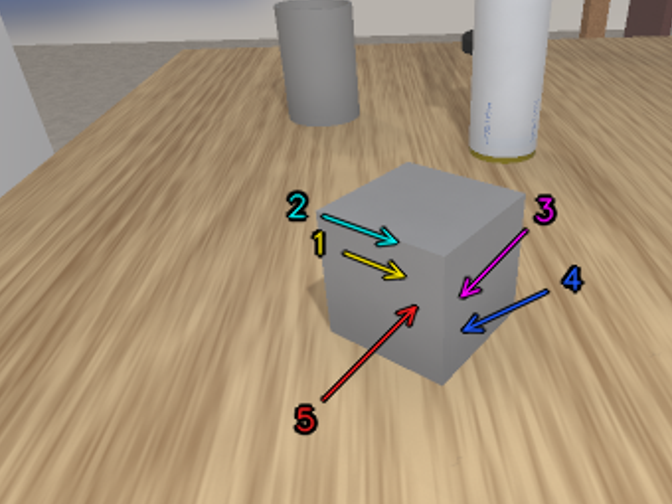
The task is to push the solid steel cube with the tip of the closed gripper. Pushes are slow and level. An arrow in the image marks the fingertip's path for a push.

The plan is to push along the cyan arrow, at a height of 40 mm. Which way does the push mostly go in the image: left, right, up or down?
right

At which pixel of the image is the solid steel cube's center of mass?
(423, 265)

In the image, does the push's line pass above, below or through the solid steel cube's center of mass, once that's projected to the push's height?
Through it

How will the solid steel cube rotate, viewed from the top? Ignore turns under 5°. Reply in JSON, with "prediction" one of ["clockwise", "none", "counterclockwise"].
{"prediction": "none"}
